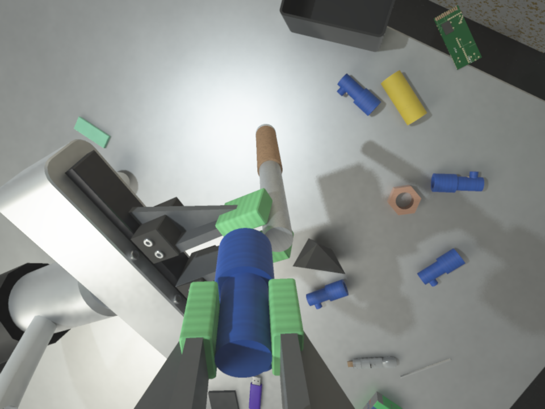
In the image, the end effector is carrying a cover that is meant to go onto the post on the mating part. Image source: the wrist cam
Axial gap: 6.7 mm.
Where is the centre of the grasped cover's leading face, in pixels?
(245, 249)
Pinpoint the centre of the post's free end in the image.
(278, 239)
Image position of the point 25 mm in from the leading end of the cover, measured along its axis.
(244, 292)
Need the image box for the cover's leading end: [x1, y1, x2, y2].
[218, 227, 271, 270]
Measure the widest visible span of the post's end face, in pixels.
30 px
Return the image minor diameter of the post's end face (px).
25 px
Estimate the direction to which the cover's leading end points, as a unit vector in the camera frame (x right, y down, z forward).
[-0.05, -0.49, 0.87]
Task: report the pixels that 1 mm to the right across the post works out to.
2.3
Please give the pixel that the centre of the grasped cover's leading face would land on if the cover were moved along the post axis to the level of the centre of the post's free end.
(245, 240)
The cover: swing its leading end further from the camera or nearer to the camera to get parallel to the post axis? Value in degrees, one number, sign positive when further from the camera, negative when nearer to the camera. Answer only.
0
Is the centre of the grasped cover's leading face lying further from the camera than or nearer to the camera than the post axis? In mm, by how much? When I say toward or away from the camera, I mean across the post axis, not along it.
nearer, 0.7 mm
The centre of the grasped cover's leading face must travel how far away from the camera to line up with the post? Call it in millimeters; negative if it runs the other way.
0.7
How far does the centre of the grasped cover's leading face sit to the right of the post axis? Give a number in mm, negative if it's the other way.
-13.8
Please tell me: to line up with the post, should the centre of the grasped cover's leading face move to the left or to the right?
right
